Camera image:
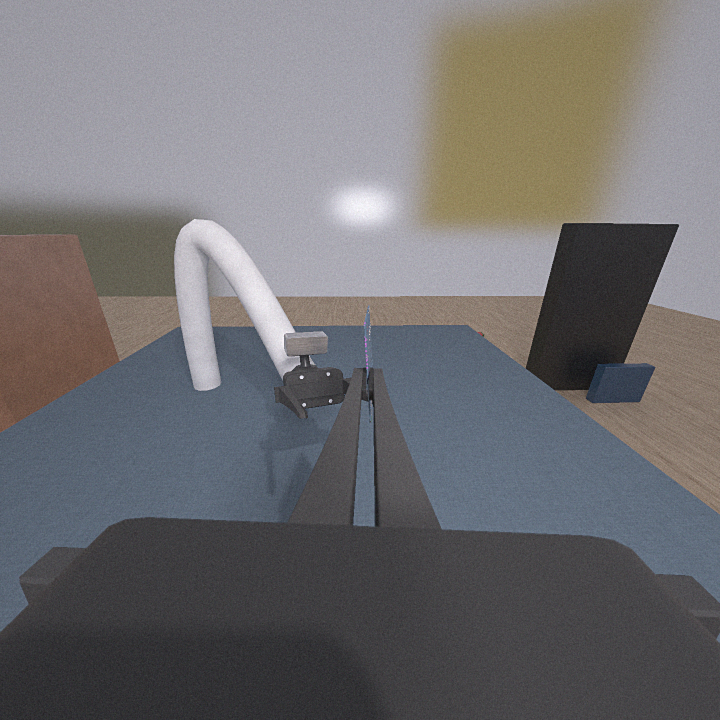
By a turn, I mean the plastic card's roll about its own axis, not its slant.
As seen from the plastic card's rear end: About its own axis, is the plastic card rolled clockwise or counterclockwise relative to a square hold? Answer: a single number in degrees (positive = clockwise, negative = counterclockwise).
-5
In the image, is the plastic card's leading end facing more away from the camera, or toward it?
Away
